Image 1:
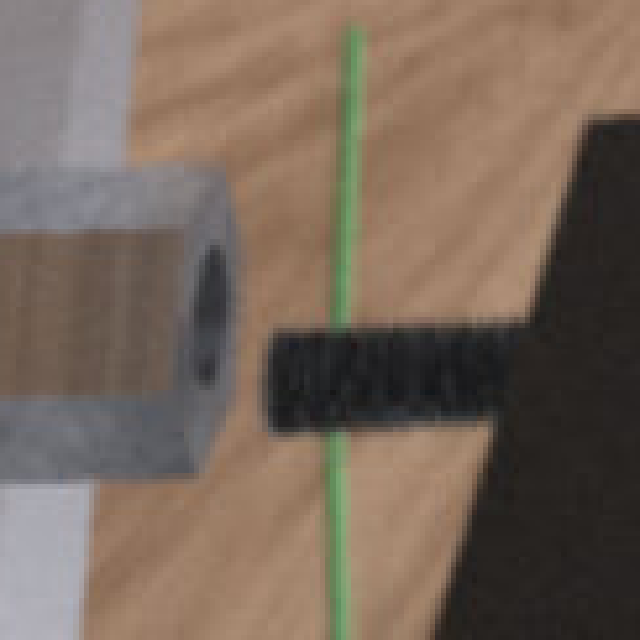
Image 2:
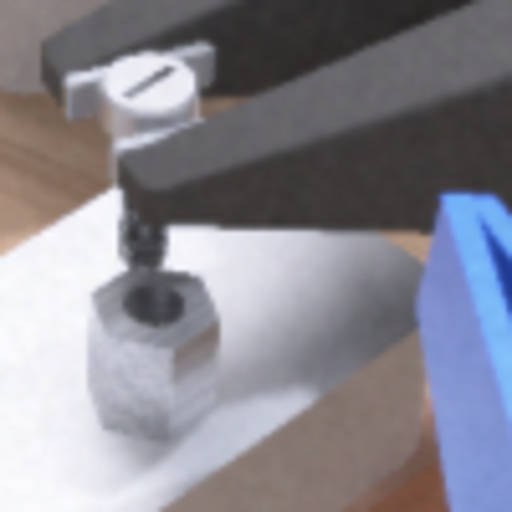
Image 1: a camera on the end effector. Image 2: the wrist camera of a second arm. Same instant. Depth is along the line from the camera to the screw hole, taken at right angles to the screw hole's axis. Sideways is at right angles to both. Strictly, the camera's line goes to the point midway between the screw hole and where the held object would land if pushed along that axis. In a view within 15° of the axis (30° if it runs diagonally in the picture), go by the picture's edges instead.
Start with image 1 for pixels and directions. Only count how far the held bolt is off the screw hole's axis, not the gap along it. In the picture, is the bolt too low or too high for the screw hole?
It's too low in the picture.
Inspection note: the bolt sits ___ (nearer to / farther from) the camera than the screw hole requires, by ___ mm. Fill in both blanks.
Farther from, 4 mm
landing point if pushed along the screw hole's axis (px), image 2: (141, 271)
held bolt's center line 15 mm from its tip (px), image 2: (147, 138)
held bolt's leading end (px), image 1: (271, 382)
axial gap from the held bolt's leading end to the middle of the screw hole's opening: 2 mm
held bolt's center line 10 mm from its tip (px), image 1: (482, 372)
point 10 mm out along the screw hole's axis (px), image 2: (157, 227)
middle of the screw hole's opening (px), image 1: (211, 315)
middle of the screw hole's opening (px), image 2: (154, 305)
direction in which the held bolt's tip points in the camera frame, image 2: [0.05, 0.76, 0.65]
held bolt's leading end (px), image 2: (142, 256)
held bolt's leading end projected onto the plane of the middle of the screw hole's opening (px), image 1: (229, 383)
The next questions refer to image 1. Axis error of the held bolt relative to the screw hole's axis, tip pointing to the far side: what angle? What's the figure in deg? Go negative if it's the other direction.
+1
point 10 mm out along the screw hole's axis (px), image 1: (427, 308)
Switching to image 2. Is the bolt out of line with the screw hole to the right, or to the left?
left
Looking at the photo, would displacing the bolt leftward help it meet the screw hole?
No
